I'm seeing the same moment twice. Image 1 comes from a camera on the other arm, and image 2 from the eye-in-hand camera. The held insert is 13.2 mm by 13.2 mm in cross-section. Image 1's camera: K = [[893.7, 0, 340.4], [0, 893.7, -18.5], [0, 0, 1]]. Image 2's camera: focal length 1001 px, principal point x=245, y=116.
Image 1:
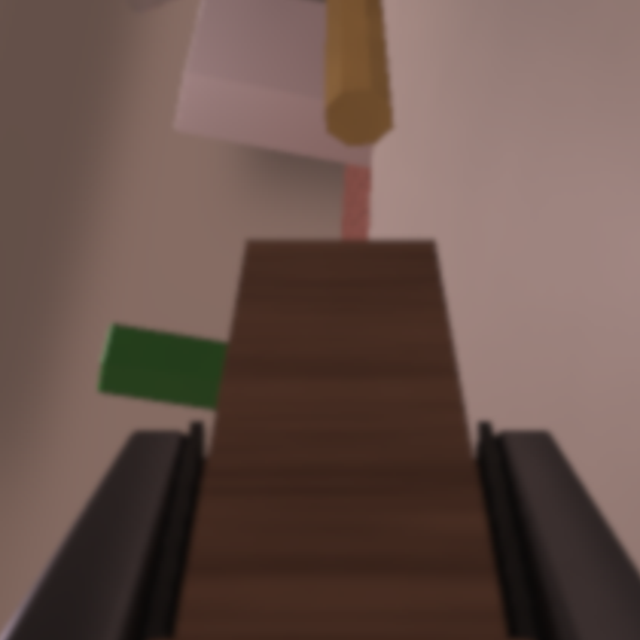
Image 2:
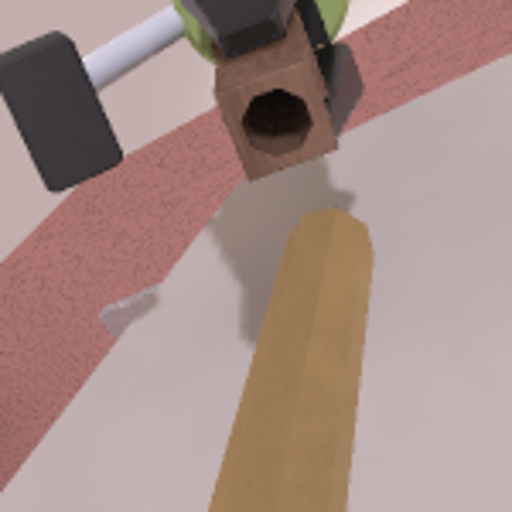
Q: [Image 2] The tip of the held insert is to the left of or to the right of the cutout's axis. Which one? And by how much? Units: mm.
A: right, 6.0 mm
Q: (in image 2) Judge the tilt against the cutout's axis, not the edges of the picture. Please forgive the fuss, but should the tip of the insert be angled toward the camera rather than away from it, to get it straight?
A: No
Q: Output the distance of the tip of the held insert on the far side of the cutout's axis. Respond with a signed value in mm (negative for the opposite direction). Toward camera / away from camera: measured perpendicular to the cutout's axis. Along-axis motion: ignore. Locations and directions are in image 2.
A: 2.4
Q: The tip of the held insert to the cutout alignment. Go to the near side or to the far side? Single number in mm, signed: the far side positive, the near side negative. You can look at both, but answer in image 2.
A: -2.4
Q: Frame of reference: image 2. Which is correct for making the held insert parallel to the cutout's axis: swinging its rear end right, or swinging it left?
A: right
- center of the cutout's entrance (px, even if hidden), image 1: x=340, y=317
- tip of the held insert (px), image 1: x=359, y=118
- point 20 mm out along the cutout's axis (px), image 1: x=340, y=225
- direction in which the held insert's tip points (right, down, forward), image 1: [0.00, 0.47, -0.88]
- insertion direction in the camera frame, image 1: [0.00, 0.29, -0.96]
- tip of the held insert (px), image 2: x=330, y=246
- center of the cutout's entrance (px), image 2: x=277, y=122
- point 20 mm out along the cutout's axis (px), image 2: x=280, y=150
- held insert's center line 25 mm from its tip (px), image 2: x=314, y=327
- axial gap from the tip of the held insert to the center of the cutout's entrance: 66.2 mm
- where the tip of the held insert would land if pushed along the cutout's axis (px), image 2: x=305, y=128
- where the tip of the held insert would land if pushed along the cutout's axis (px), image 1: x=369, y=354
